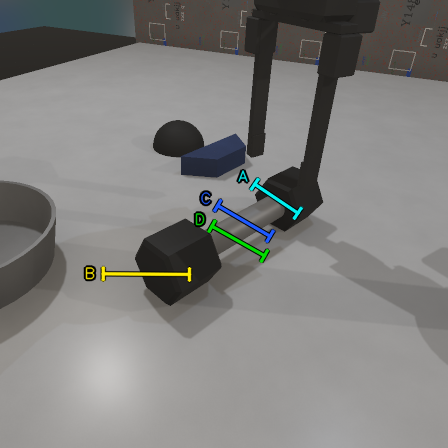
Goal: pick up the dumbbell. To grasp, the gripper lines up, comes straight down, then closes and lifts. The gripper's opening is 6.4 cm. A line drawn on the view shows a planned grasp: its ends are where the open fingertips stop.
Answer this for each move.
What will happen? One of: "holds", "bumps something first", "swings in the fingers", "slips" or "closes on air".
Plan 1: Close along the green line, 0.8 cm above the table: holds
